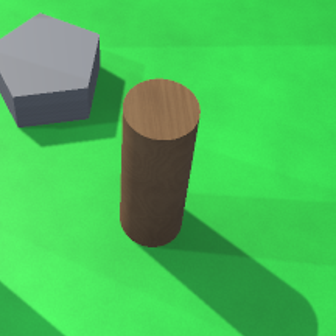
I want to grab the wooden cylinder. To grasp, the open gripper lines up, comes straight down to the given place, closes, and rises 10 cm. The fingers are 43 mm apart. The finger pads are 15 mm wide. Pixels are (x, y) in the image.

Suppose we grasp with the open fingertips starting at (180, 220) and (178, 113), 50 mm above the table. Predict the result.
It's held firmly, and lifts cleanly.
